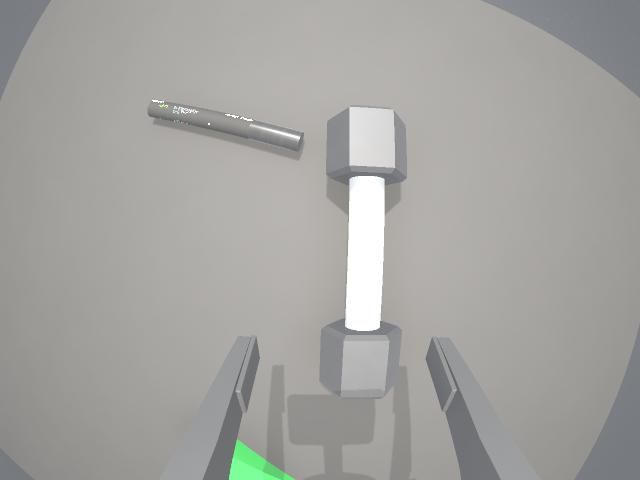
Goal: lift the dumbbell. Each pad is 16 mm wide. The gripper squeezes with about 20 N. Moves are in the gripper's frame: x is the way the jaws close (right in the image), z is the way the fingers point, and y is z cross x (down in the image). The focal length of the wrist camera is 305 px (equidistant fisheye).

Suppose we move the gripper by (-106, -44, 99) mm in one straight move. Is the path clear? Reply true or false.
true
